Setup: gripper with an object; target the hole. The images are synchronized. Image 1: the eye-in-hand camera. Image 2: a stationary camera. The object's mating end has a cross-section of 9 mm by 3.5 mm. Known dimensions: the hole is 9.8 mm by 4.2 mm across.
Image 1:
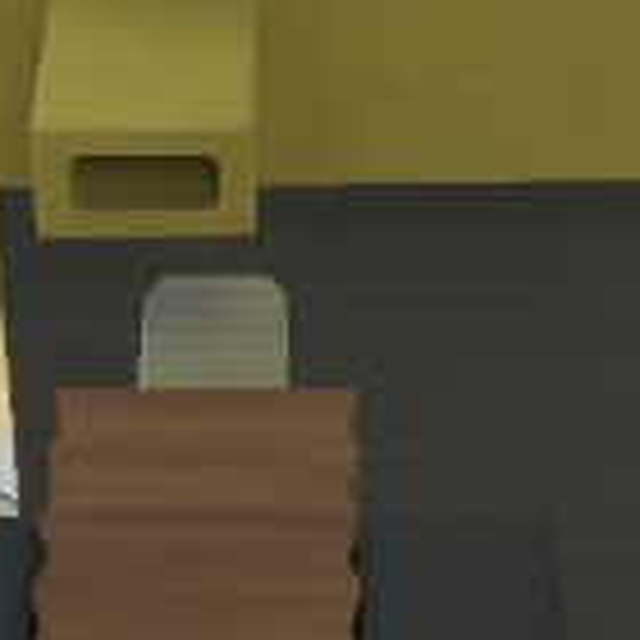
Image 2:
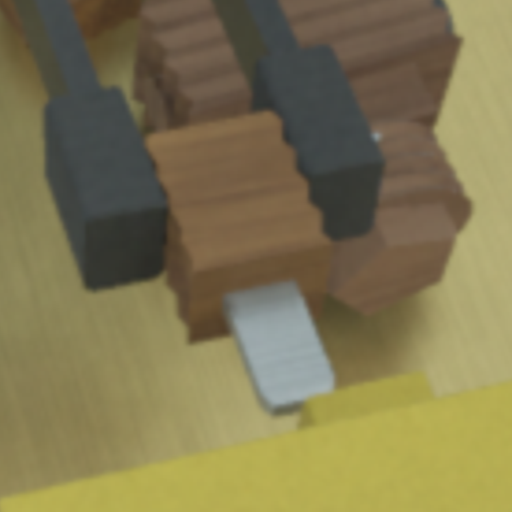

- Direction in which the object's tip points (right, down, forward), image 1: [0.01, -0.58, 0.81]
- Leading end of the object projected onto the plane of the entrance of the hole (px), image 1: (218, 259)

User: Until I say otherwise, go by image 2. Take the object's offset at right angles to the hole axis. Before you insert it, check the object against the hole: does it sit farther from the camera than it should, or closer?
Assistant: Farther

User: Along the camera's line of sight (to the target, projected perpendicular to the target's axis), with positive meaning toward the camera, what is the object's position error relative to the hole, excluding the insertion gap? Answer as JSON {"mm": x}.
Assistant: {"mm": -4}

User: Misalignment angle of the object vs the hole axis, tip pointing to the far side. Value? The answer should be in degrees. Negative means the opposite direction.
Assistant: -6

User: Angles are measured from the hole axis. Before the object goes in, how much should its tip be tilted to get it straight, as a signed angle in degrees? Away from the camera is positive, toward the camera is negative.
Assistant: +6°
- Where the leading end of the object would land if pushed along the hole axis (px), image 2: (312, 433)
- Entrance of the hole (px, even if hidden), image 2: (358, 400)
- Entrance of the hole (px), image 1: (143, 183)

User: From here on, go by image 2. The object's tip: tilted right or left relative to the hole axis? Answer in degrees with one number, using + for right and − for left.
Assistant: 1
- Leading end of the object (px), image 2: (301, 406)
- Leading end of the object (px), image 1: (217, 292)
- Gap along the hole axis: 4 mm
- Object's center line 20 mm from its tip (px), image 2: (250, 273)
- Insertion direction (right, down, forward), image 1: [0.00, -0.49, 0.87]
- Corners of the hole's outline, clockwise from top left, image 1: (65, 156), (218, 154), (220, 210), (69, 212)
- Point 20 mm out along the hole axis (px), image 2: (302, 254)
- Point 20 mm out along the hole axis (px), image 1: (128, 372)

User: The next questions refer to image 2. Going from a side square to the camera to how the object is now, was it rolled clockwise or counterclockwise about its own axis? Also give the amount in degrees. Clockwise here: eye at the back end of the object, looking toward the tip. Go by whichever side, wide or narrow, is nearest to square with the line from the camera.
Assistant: 17 deg counterclockwise
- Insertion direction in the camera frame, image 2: [0.25, 0.85, -0.46]
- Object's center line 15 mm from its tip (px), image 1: (210, 461)

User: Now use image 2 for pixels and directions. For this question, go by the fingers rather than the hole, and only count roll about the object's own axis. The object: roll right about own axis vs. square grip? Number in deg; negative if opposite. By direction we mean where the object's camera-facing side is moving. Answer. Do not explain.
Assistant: 0

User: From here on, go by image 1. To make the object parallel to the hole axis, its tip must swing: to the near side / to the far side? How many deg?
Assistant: 6 deg to the far side

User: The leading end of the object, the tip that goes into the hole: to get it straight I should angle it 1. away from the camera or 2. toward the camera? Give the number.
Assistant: 1
